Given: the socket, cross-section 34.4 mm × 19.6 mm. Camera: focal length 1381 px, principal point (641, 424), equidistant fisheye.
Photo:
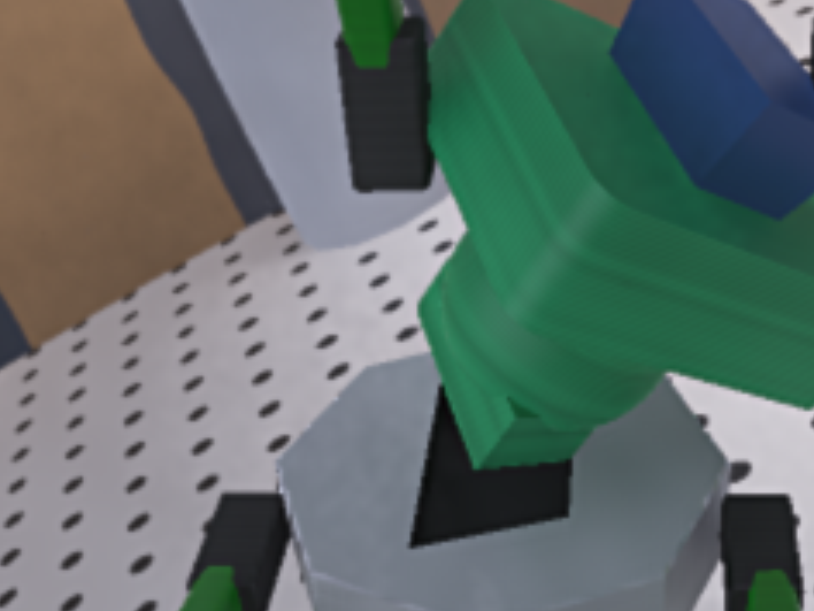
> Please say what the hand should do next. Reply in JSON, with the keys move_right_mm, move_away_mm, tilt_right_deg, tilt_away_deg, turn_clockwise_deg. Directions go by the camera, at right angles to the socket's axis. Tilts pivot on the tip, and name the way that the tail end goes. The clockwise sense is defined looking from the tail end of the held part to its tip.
{"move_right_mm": 0.0, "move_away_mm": -2.2, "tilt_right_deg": -34, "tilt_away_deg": 1, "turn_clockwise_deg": 24}
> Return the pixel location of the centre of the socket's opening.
(498, 460)
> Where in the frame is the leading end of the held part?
(493, 398)
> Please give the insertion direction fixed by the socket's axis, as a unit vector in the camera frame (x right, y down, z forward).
[0.00, 0.79, 0.62]
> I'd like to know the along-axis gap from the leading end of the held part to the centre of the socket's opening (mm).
8 mm
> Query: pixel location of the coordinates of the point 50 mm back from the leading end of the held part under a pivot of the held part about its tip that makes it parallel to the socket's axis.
(467, 33)
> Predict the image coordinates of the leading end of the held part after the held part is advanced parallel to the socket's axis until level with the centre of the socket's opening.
(497, 449)
